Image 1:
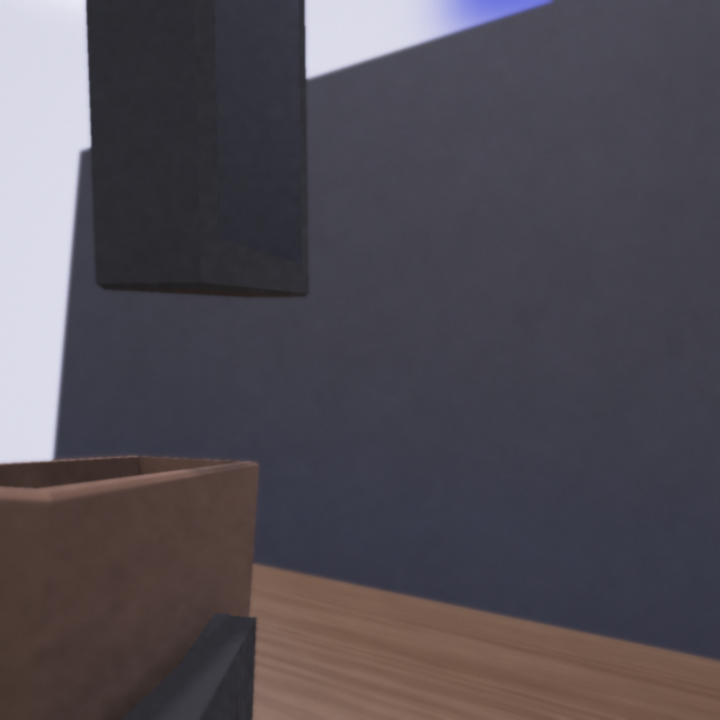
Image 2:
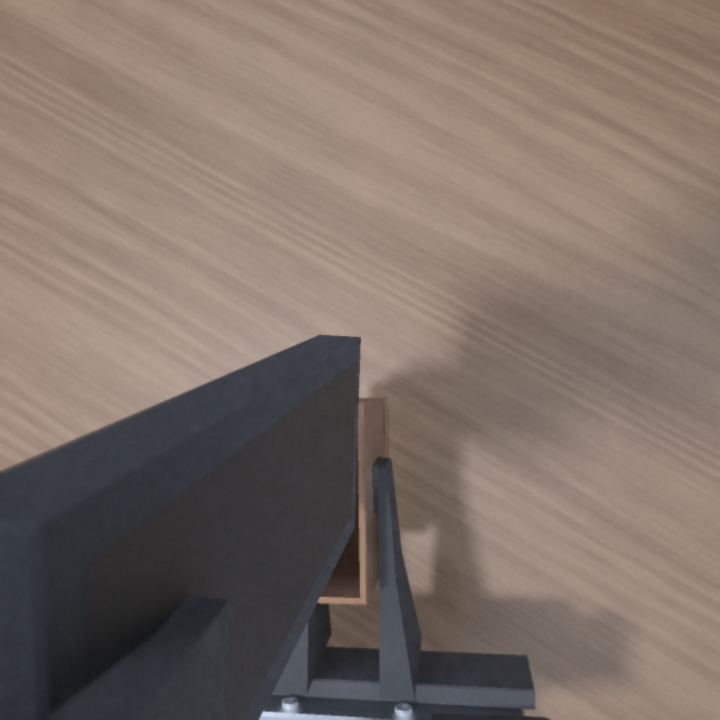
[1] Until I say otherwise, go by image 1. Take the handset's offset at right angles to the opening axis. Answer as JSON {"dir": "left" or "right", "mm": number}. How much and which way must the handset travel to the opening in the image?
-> {"dir": "left", "mm": 11.3}

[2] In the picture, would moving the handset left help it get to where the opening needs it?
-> Yes

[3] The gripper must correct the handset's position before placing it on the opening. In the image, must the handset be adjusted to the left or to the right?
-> To the left

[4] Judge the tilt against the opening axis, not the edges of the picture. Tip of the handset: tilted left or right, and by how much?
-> Right by 5.9°

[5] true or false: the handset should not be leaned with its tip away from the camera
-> true

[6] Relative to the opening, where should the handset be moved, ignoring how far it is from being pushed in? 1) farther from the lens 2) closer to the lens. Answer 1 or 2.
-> 2

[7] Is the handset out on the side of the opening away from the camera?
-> Yes

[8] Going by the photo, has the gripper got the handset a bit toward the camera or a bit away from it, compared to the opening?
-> A bit away from the camera, 17.8 mm.
